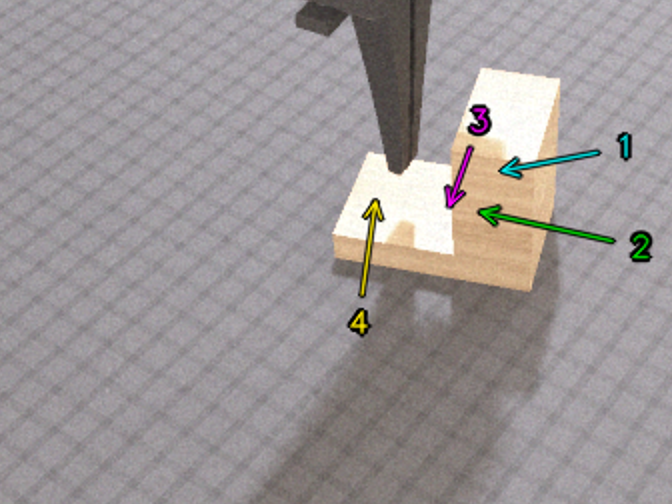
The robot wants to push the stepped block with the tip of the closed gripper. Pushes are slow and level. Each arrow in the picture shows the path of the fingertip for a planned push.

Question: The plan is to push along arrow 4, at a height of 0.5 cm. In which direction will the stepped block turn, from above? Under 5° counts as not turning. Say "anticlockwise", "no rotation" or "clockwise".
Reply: clockwise
